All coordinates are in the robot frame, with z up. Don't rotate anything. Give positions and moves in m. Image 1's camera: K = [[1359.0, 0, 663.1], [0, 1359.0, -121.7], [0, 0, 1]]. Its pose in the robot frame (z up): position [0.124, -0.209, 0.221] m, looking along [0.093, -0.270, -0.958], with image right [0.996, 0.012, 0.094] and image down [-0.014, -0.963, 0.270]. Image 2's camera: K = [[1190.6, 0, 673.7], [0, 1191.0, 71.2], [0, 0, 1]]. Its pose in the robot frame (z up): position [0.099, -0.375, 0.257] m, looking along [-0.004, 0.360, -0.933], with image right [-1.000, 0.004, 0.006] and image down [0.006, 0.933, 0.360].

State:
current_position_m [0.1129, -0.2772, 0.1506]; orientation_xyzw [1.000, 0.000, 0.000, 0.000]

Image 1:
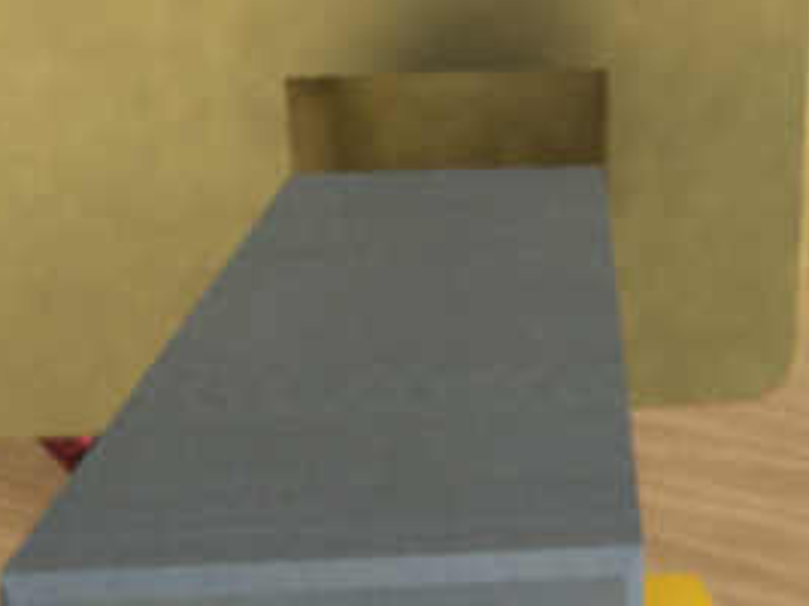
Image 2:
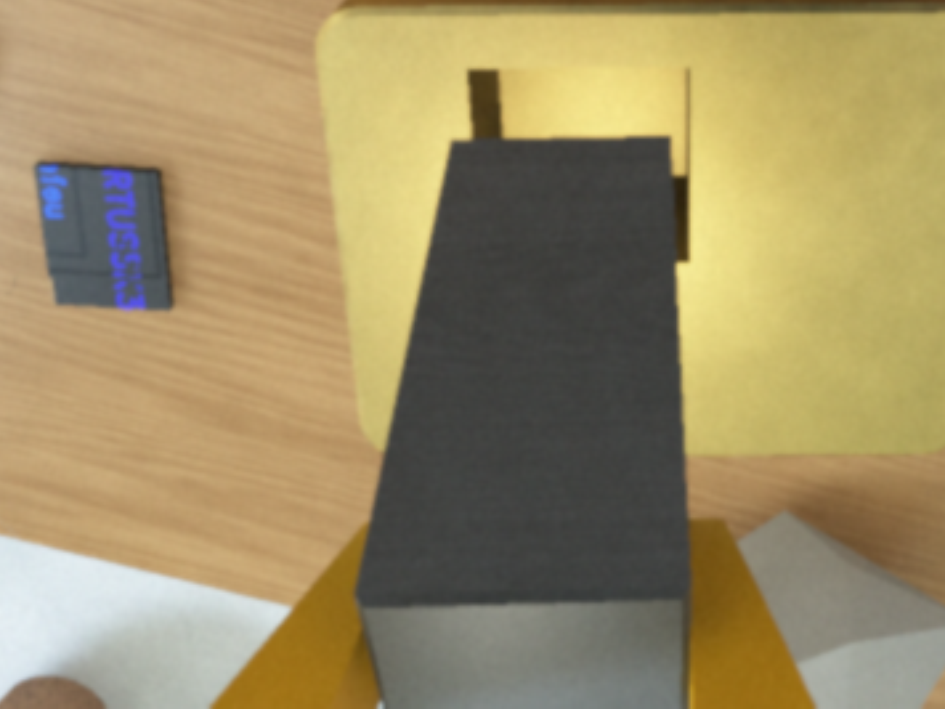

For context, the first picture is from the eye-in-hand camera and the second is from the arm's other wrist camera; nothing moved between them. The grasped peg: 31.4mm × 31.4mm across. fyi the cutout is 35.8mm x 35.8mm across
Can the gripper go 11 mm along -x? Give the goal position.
[0.1019, -0.2772, 0.1506]
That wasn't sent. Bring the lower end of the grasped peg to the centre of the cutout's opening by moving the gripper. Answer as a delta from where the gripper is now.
[-0.0009, 0.0010, -0.0189]
